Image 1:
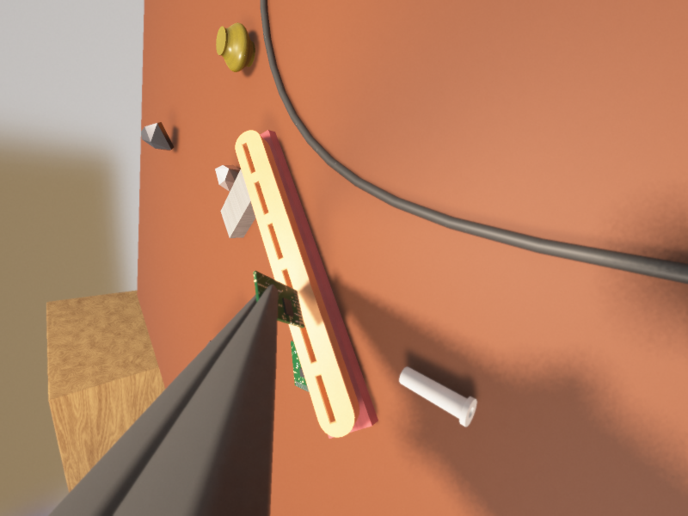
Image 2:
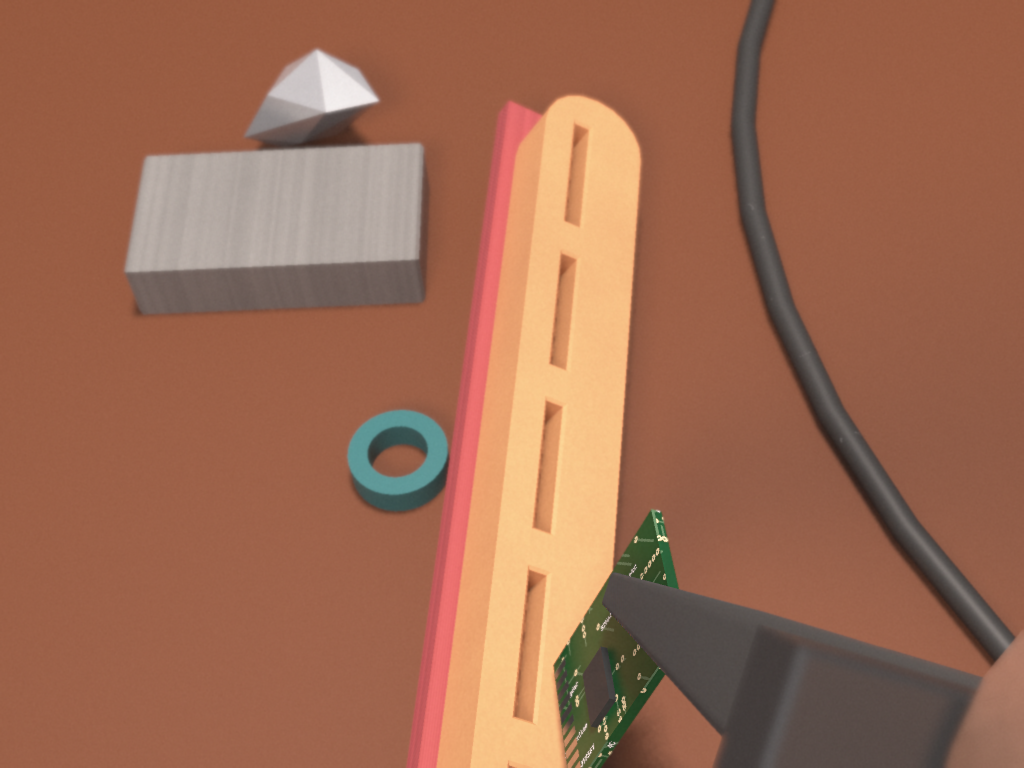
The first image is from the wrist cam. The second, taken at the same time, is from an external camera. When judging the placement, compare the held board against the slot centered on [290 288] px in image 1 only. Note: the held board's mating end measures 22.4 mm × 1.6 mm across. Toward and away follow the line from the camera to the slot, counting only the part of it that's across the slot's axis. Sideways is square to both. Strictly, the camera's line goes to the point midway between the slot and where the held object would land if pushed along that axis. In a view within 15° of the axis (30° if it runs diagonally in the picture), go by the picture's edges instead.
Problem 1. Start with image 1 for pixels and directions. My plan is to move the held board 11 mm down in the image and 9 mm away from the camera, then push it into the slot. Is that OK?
Not yet. That move goes the wrong way. Swing the held board's rear end 14° down in the image and 13° toward the camera, pivoting on its leading end. Turn it 3° clockwise, as seen from its rear end. Shift the held board 11 mm up in the image and 9 mm away from the camera. Then push it straight in.

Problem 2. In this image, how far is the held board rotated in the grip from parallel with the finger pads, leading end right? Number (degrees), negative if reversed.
5
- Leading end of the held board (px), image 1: x=299, y=308
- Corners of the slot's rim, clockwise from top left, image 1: x=282, y=270, x=286, y=268, x=298, y=306, x=294, y=308
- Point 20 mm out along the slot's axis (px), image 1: x=272, y=286
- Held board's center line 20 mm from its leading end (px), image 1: x=275, y=299
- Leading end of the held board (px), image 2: x=566, y=728
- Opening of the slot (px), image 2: x=532, y=642
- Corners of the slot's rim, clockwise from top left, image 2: x=530, y=568, x=548, y=574, x=534, y=721, x=515, y=715
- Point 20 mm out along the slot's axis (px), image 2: x=602, y=591
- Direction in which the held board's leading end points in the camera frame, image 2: [-0.38, 0.73, 0.57]
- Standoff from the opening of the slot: 5 mm
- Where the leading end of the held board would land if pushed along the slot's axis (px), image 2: x=548, y=739
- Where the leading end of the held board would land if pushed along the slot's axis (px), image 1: x=303, y=308
